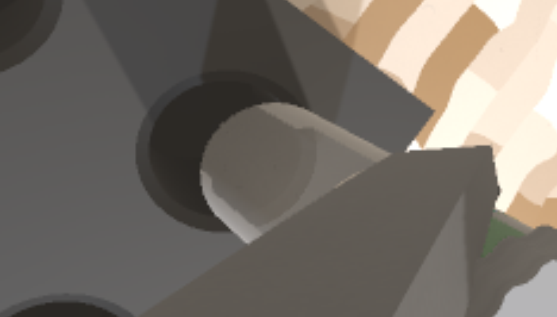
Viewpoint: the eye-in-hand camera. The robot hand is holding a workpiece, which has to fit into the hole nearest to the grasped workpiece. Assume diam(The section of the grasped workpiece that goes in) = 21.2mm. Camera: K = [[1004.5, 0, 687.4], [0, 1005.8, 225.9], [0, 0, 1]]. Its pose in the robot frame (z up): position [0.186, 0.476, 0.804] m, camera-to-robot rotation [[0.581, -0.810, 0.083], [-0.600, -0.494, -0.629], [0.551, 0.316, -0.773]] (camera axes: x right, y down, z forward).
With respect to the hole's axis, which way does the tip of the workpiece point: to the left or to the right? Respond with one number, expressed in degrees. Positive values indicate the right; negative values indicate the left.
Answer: -6
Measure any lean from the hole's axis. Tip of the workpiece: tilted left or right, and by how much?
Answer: Left by 6°
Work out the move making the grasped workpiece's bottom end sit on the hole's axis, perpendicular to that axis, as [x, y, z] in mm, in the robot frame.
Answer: [-2.1, 4.2, 0.0]
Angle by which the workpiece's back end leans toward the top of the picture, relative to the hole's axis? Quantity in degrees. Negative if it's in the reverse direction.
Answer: 1
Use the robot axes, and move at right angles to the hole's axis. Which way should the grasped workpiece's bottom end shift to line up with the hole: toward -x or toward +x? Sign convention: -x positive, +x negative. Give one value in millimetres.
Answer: 2.1
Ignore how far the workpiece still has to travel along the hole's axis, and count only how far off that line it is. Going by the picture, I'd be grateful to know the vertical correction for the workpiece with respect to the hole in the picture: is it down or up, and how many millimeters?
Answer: Up, 1.4 mm
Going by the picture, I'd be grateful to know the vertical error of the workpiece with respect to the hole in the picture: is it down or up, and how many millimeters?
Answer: Down, 1.4 mm
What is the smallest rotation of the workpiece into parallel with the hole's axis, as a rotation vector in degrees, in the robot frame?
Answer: [-3, -5, 0]
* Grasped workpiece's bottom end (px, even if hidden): [272, 169]
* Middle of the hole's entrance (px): [230, 153]
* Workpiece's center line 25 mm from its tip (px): [333, 212]
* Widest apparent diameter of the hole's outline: 154 px
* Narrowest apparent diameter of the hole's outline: 137 px
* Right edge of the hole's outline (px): [303, 141]
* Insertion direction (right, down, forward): [-0.55, -0.32, 0.77]
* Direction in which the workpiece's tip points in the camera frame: [-0.63, -0.27, 0.73]
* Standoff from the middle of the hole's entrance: 7.4 mm
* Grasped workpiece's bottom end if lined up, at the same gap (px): [240, 166]
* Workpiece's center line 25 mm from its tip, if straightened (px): [315, 220]
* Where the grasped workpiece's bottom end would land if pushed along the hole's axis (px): [261, 157]
